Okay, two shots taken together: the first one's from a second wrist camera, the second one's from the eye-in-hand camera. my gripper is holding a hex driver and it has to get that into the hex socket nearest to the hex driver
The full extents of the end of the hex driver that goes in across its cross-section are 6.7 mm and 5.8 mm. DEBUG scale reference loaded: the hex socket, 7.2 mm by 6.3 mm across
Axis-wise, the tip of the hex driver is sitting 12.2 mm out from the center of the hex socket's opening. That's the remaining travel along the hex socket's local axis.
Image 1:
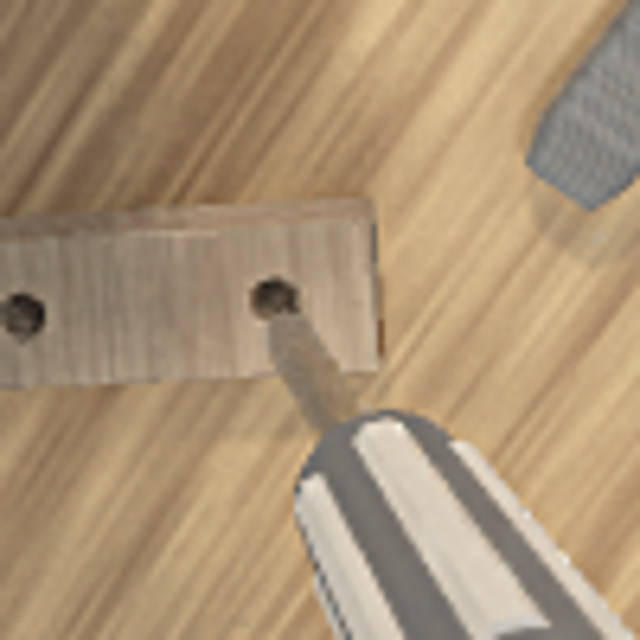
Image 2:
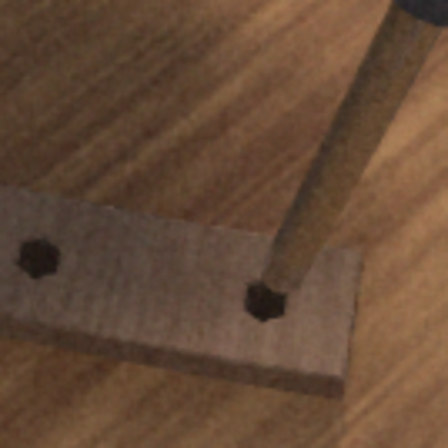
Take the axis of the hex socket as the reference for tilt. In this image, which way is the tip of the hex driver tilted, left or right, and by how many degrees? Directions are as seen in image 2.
Left, 14 degrees
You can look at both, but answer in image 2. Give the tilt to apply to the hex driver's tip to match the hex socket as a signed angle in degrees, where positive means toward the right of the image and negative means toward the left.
+14°
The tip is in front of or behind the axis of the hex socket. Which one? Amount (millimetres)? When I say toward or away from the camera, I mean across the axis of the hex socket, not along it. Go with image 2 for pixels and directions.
0.6 mm in front
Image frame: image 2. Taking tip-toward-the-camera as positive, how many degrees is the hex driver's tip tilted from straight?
5 degrees
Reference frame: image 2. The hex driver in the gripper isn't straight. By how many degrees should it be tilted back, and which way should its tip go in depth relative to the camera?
5°, tip away from the camera
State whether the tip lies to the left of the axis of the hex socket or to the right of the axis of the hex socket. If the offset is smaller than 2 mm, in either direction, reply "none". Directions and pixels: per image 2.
Right
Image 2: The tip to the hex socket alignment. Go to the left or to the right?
Left
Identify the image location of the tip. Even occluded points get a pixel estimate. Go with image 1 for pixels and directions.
(286, 333)
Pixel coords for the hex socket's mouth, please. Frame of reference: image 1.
(275, 304)
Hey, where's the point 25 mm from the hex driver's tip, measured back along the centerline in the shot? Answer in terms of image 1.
(310, 373)
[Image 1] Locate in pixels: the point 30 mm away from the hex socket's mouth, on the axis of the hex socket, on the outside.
(252, 383)
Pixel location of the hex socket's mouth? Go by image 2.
(264, 300)
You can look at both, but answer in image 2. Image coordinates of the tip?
(280, 276)
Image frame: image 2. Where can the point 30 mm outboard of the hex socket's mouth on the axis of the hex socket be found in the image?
(258, 229)
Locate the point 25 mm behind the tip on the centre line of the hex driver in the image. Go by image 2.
(320, 199)
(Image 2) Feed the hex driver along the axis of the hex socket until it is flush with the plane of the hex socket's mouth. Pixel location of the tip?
(281, 303)
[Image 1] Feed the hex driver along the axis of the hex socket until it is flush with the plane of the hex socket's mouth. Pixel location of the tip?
(294, 303)
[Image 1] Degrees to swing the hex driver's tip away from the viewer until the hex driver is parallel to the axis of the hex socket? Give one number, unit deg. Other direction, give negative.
-12
